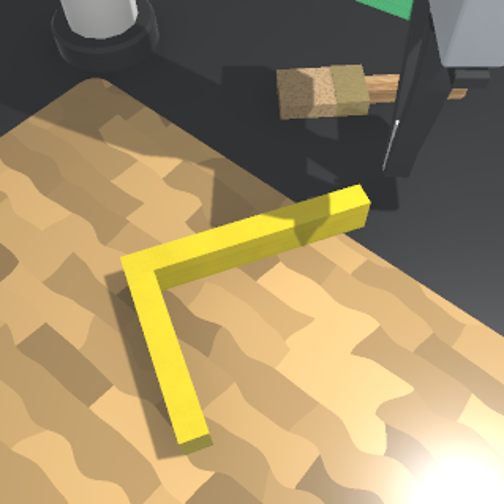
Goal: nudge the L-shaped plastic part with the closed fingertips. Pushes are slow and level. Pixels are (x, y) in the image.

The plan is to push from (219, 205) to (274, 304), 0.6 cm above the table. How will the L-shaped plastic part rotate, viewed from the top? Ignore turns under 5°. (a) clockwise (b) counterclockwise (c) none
a
